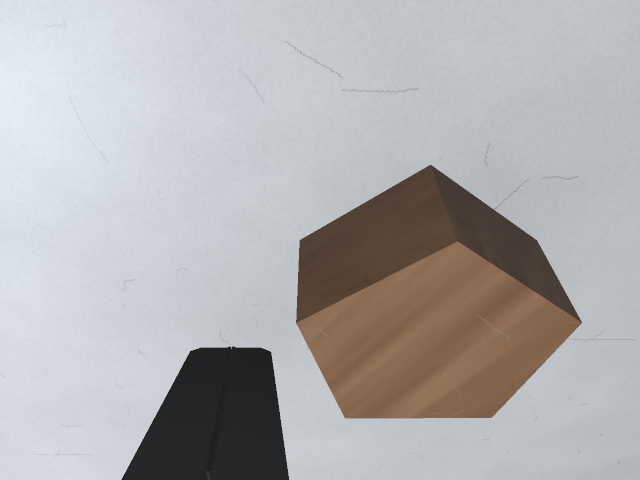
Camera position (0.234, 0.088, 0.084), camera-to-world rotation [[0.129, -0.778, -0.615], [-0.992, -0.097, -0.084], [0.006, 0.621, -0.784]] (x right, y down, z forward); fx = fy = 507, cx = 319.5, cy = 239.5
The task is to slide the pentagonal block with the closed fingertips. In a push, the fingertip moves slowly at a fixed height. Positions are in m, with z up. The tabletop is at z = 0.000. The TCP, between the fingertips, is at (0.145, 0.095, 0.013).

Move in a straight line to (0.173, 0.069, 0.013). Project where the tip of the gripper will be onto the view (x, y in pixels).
(377, 269)

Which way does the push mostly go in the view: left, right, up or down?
right

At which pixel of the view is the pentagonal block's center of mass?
(422, 307)

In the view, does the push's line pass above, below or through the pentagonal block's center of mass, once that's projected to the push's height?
Above it

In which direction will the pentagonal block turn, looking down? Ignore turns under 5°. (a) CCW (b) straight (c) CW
c

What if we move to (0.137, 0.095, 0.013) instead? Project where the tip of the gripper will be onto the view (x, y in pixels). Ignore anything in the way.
(231, 376)

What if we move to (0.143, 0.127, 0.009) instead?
(86, 335)
